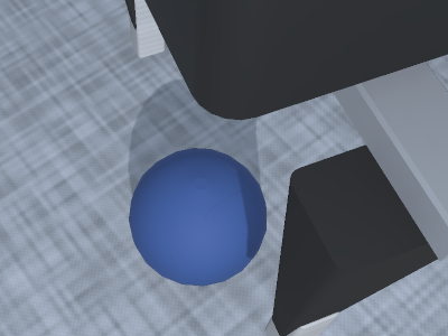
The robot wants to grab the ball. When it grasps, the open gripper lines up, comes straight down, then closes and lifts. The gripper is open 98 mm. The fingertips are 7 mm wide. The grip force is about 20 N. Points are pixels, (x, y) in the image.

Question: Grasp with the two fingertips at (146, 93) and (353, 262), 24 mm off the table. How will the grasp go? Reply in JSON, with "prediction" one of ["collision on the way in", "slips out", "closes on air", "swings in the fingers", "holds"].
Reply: {"prediction": "slips out"}
